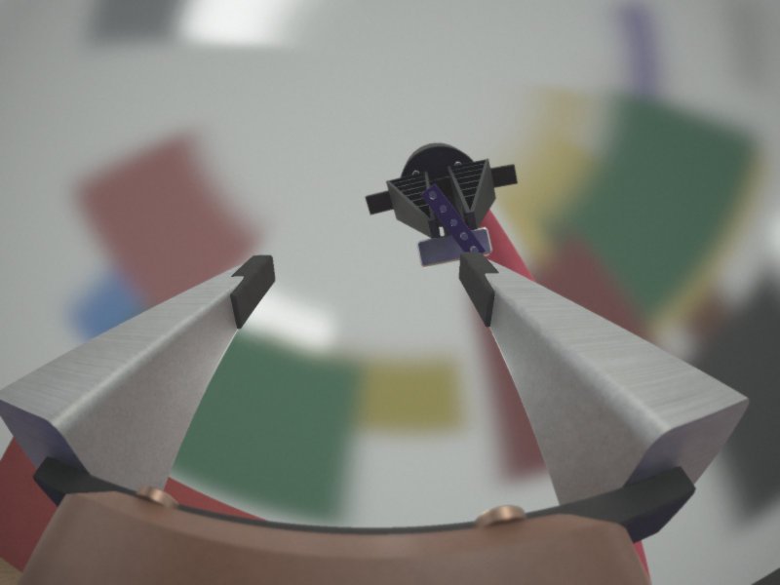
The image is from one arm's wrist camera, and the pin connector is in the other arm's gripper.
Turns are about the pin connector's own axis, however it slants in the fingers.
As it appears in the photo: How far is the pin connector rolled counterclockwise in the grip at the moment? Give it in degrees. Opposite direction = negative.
24.9

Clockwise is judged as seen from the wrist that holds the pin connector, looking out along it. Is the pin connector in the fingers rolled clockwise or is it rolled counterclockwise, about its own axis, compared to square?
clockwise

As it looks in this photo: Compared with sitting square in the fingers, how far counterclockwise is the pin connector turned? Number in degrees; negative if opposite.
24.9

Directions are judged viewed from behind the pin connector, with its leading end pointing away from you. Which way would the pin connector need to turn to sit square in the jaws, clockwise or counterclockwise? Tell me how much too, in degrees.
counterclockwise, 24.9°
